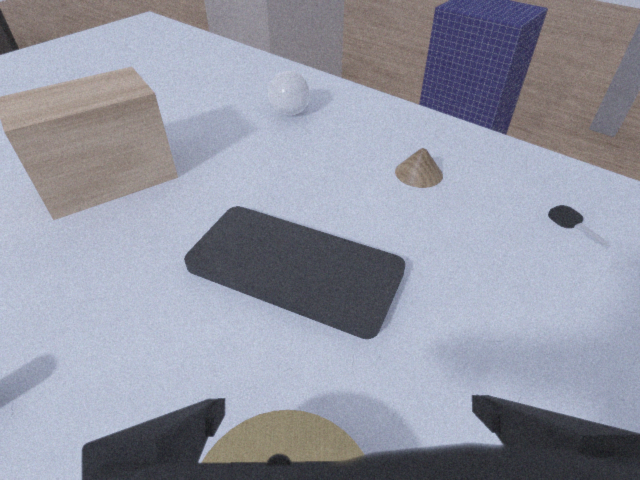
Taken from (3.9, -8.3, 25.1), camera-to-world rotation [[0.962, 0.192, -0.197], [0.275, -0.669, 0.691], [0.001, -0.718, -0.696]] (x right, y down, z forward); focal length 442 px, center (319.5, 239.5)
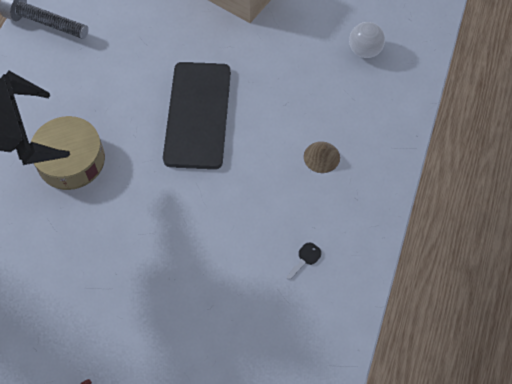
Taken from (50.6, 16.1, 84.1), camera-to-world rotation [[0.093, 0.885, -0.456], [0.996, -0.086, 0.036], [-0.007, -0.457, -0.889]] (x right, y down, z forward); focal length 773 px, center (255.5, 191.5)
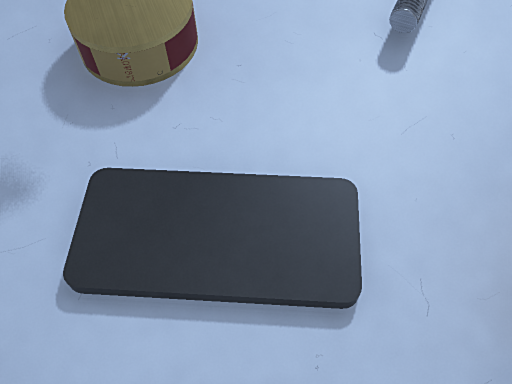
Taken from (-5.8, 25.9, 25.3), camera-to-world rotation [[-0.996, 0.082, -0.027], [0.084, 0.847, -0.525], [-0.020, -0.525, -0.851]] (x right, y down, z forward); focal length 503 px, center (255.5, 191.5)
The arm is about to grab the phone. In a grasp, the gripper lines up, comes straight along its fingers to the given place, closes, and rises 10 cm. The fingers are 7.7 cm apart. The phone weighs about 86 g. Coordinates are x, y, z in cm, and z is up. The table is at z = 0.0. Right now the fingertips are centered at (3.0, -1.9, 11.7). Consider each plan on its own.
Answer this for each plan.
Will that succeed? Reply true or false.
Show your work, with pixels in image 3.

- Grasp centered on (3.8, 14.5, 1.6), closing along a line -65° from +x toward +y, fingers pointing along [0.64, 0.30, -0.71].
Open fingertips: (37, 205) and (85, 325)
Their height above the table: 1.6 cm
Way in: clear.
Between the pads: nothing. They close 0.7 cm to the side of it.
Answer: false

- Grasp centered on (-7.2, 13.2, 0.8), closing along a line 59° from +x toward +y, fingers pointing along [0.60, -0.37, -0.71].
Open fingertips: (237, 288) and (298, 175)
Their height above the table: 0.8 cm
Way in: a finger hits the phone at (242, 293).
Answer: false
